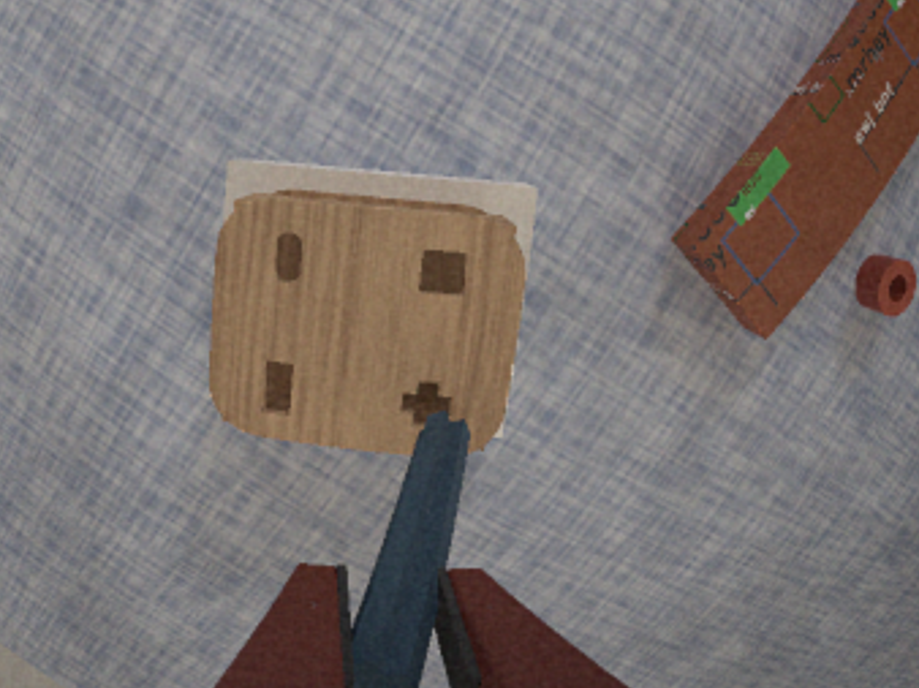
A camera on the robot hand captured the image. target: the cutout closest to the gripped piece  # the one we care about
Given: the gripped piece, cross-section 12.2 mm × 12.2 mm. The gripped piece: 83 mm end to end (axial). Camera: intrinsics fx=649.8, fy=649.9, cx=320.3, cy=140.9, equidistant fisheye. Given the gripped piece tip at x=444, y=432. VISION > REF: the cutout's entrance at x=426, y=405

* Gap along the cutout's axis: 9.6 mm
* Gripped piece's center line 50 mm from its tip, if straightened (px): x=456, y=543
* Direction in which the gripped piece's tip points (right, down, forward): [0.28, -0.08, 0.96]

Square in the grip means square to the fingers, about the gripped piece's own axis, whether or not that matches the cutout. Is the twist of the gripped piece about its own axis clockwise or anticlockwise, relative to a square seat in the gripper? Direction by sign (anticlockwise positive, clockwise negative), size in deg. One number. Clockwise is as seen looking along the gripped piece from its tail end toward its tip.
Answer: 29

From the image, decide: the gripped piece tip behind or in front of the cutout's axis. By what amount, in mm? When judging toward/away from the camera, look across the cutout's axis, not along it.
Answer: Behind, 4.1 mm

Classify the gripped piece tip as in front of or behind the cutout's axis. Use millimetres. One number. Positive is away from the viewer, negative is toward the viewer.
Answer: 4.1
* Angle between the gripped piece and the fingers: 19°

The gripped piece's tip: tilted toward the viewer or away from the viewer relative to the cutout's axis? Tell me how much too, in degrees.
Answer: Toward, 4°

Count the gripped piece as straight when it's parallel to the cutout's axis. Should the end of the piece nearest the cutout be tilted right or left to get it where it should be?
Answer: left

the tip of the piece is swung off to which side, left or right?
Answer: right

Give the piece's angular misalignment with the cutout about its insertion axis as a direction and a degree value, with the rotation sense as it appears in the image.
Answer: anticlockwise 27 deg
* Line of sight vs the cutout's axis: 23°

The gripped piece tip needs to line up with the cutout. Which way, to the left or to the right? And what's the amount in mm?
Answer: Left, 4.2 mm

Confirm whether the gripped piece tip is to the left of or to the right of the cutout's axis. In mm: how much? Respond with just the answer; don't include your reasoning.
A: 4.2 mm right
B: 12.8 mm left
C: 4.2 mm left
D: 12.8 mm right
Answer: A

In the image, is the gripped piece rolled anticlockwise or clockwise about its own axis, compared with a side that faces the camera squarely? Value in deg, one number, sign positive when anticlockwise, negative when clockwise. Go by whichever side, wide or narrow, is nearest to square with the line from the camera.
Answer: 31
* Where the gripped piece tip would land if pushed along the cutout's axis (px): x=443, y=417
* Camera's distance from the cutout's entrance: 17.7 cm
